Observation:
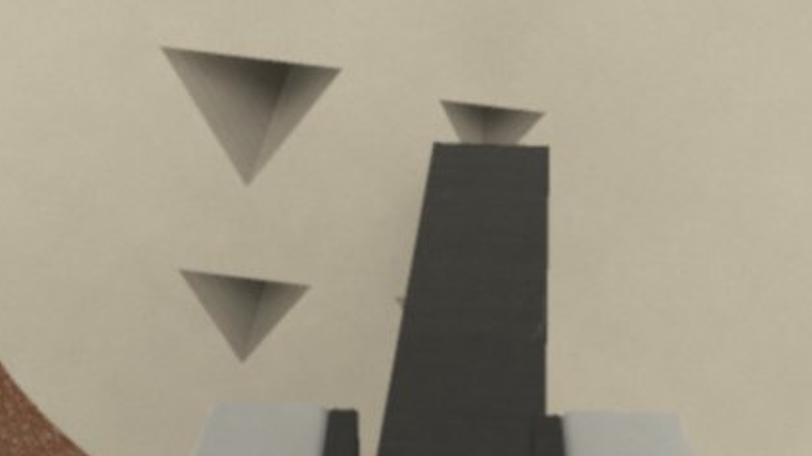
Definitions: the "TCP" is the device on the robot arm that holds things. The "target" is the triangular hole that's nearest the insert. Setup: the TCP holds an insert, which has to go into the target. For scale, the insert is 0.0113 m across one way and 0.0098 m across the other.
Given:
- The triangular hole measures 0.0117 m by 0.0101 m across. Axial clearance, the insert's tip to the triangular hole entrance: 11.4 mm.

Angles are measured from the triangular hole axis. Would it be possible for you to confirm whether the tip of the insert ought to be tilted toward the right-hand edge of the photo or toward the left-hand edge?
It ought to be tilted toward the left-hand edge.
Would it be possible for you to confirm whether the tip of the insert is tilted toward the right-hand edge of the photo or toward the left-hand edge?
It is tilted toward the right-hand edge.
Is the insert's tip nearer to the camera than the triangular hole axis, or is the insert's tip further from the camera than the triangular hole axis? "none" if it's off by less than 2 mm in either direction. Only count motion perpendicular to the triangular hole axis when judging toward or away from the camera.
nearer
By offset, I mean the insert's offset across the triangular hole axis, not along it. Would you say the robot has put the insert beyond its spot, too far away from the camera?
No
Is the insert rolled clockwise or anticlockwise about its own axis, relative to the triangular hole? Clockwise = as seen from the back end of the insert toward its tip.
anticlockwise
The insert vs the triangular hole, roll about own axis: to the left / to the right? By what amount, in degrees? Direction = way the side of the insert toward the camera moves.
left, 8°
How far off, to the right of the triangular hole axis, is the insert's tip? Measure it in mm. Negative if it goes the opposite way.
0.4
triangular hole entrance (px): (488, 132)
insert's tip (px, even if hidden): (491, 168)
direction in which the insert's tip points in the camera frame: [0.11, -0.48, 0.87]
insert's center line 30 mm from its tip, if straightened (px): (486, 392)
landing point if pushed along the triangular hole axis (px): (492, 109)
